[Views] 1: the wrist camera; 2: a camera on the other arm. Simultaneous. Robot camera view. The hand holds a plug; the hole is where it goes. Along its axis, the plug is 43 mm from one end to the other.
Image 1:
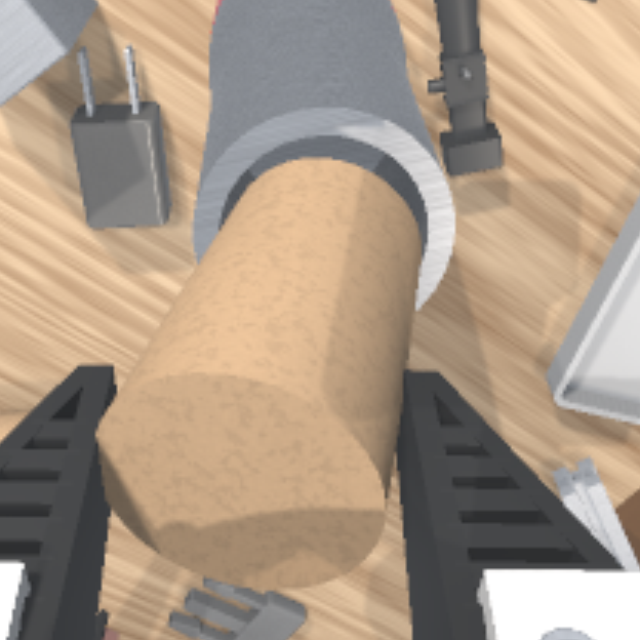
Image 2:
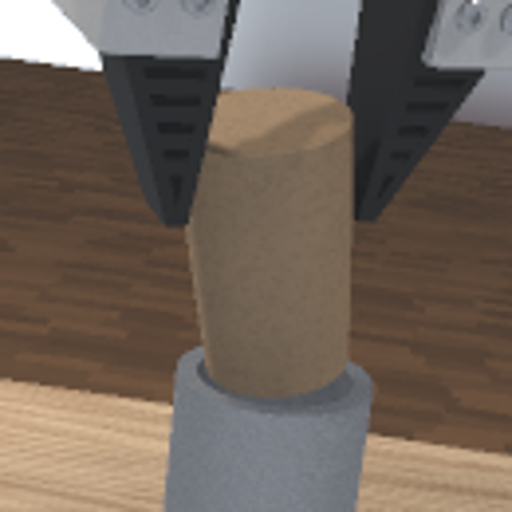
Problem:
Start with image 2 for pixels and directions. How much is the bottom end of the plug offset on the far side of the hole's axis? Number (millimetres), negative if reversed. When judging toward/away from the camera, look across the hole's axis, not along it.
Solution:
0

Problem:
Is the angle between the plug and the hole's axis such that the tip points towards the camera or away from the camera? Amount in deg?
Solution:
11 degrees away

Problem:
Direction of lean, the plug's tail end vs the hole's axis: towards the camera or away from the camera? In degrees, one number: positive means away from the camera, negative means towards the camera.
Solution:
-11

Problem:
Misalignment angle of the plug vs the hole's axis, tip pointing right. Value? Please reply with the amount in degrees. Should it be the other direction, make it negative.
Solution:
9

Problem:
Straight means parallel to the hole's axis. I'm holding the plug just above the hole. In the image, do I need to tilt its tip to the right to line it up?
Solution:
No
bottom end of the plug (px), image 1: (324, 248)
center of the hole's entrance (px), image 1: (323, 237)
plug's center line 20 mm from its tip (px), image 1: (289, 344)
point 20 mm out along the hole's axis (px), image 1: (331, 318)
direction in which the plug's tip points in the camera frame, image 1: [0.23, -0.65, 0.73]
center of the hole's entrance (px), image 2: (275, 375)
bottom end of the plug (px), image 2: (277, 357)
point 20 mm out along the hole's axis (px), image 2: (289, 261)
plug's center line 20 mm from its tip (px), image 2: (270, 251)
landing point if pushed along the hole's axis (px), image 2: (275, 375)
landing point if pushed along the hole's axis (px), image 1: (323, 237)
